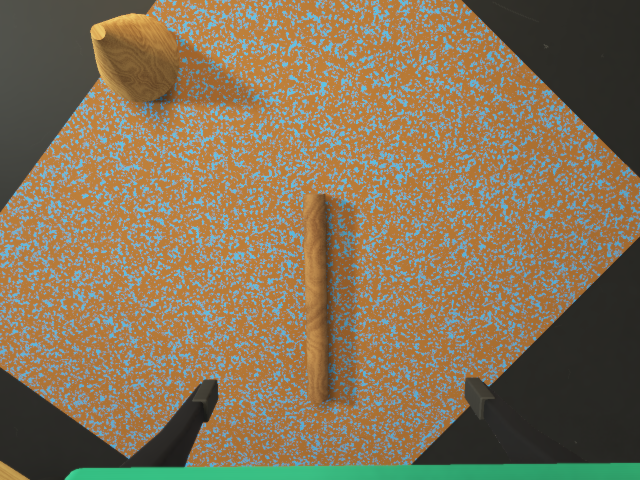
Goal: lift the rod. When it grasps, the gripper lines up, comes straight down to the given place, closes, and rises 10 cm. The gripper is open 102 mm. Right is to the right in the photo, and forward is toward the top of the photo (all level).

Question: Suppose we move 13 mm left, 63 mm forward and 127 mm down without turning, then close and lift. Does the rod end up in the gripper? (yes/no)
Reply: yes

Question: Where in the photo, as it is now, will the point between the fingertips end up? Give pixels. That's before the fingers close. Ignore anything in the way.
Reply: (312, 210)

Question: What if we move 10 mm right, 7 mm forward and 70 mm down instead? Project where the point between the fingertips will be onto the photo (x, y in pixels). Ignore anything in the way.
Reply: (351, 313)

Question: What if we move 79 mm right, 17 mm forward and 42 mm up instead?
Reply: (613, 409)
